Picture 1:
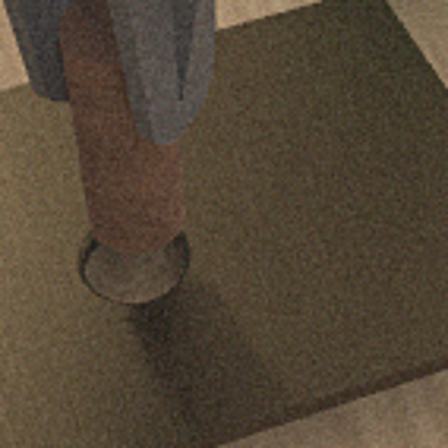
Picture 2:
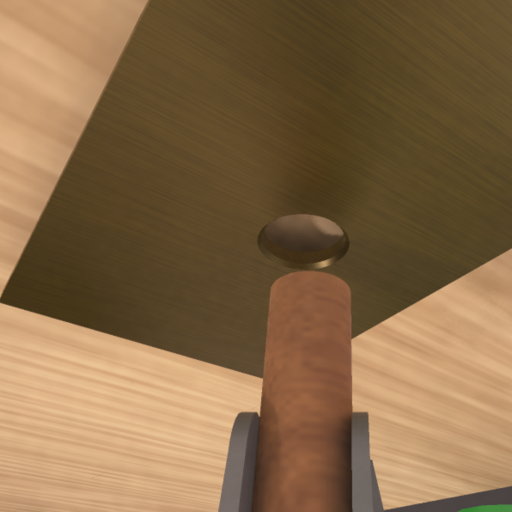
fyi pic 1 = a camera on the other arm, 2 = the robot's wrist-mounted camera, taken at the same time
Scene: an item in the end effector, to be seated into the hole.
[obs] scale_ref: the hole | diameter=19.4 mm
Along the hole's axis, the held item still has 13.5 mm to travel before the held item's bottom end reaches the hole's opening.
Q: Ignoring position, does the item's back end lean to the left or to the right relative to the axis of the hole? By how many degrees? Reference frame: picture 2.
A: 1 degree left
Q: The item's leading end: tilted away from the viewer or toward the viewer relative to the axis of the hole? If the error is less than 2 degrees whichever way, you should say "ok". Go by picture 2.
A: ok
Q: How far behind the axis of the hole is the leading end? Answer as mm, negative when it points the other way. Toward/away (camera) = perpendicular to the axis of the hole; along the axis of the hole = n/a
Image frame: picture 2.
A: -0.2
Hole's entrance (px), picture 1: (133, 256)
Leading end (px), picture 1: (137, 214)
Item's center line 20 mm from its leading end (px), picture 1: (127, 139)
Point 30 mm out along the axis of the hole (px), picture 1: (120, 150)
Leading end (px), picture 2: (310, 293)
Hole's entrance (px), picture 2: (303, 243)
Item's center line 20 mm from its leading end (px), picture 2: (307, 379)
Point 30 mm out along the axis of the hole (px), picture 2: (299, 363)
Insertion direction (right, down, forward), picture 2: [0.02, -0.81, 0.58]
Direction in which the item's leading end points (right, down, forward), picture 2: [0.03, -0.81, 0.58]
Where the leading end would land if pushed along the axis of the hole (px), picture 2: (311, 243)
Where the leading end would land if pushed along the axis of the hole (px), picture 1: (142, 260)
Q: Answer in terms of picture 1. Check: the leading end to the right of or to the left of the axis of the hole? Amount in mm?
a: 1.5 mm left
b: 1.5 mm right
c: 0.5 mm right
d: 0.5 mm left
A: b
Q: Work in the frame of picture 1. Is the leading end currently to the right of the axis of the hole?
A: Yes
